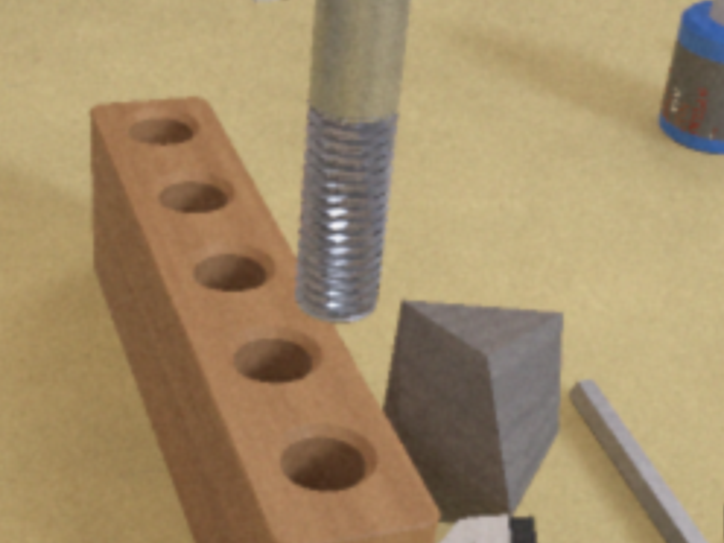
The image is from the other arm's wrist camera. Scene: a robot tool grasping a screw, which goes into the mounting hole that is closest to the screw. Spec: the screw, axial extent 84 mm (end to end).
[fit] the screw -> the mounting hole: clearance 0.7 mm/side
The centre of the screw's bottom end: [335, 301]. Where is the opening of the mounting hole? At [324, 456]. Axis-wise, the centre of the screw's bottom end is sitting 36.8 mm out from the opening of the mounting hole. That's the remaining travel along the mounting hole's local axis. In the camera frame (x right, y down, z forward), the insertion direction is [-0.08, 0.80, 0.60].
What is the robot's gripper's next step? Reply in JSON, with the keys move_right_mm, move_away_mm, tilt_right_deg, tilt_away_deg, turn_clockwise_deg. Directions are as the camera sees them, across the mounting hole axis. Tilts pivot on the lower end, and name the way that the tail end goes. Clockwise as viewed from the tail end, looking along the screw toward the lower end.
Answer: {"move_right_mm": 0.4, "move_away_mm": -0.4, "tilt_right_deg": 0, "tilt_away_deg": 0, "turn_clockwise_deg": 0}
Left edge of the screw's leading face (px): [297, 298]
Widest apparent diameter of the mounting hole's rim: 87 px
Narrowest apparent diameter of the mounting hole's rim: 55 px
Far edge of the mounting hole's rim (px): [326, 429]
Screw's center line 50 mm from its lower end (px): [358, 50]
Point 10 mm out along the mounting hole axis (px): [327, 417]
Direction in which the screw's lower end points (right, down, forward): [-0.08, 0.80, 0.60]
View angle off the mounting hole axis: 51 degrees
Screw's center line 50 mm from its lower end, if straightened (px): [358, 50]
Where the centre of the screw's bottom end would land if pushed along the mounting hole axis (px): [322, 454]
